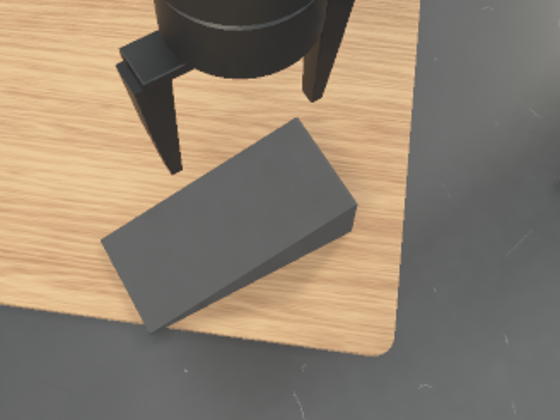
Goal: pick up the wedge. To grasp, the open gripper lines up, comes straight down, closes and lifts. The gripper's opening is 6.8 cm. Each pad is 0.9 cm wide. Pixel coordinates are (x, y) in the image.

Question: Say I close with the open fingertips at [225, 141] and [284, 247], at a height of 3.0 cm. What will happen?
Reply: The fingers miss it, and close on air.
